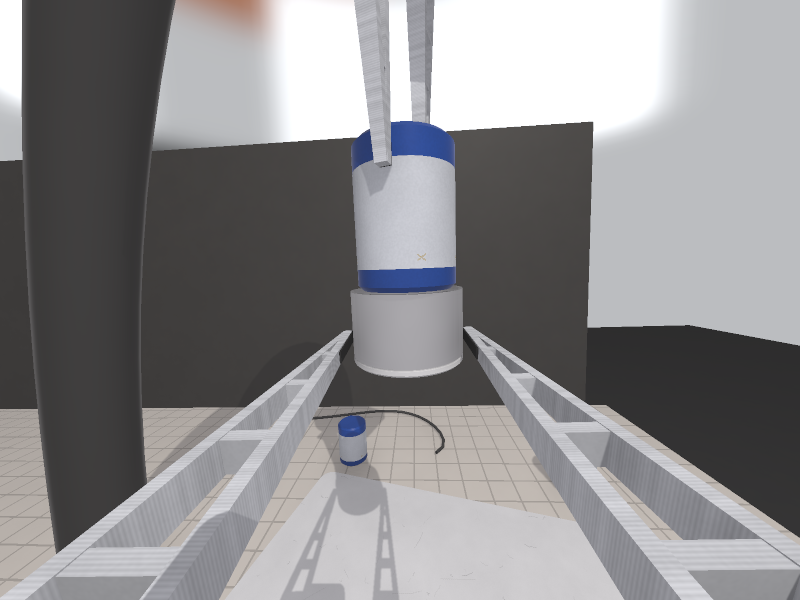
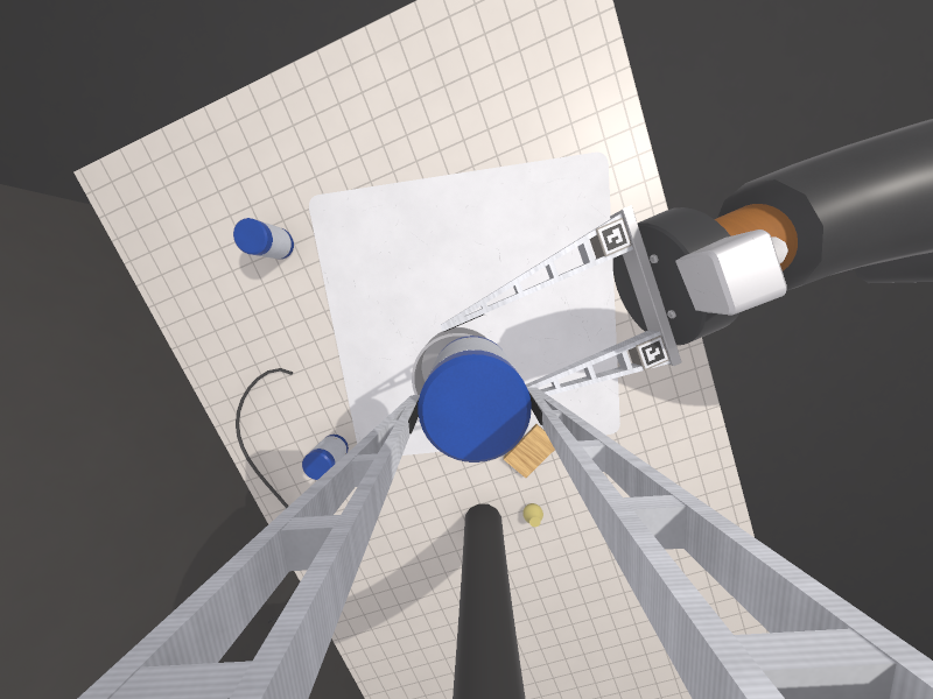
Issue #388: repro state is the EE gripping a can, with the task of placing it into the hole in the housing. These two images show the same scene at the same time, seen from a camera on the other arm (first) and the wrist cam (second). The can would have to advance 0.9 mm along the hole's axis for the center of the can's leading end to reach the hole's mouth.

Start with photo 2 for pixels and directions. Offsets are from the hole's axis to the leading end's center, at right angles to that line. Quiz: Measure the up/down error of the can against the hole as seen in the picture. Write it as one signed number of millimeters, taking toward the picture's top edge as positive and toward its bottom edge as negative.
+4 mm
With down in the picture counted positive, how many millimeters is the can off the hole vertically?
-4 mm
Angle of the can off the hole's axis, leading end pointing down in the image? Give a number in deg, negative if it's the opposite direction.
0
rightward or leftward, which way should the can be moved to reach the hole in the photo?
leftward
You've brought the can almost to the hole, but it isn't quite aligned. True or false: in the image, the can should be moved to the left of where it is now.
True
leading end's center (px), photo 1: (407, 288)
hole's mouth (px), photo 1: (406, 288)
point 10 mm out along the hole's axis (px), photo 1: (405, 267)
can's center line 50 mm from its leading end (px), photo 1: (403, 167)
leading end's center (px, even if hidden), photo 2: (472, 373)
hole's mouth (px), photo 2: (458, 379)
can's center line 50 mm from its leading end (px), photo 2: (474, 404)
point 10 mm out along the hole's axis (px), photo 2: (457, 384)
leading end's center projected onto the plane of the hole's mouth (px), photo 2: (472, 372)
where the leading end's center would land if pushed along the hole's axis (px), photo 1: (407, 290)
